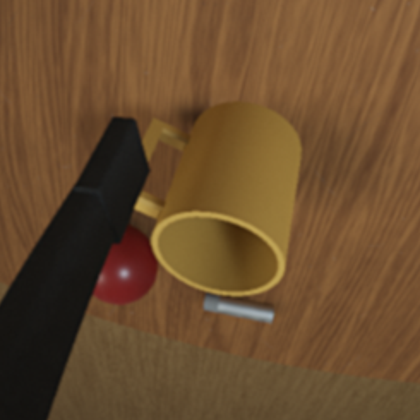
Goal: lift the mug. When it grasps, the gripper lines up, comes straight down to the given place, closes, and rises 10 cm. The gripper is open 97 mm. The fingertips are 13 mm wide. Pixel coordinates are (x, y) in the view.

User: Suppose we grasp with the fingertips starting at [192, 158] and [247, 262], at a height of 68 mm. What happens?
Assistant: It's held firmly, and lifts cleanly.
